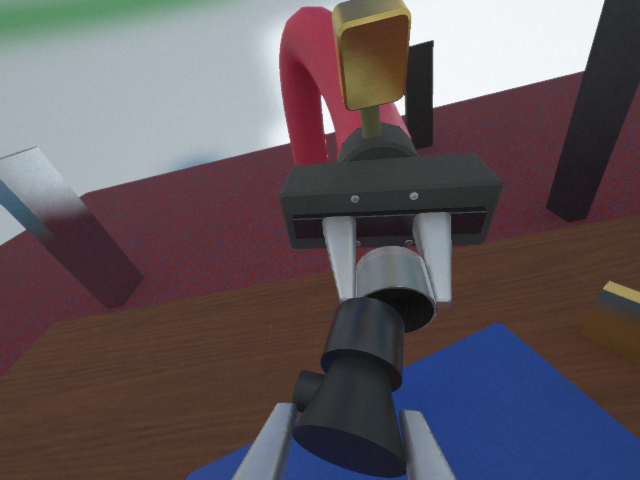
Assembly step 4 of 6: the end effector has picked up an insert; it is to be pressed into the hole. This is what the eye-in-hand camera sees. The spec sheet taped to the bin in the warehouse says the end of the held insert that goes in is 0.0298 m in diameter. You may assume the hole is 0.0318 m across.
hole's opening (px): (395, 313)
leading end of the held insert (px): (368, 319)
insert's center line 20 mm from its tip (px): (361, 363)
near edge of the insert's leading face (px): (365, 297)
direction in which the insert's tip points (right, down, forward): [0.27, -0.59, 0.76]
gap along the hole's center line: 3.7 mm
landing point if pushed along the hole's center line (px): (368, 312)
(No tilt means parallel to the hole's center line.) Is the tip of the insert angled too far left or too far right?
Too far right
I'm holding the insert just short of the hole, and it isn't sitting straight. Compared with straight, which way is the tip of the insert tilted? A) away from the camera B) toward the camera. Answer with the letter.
A
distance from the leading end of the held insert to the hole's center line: 11.5 mm
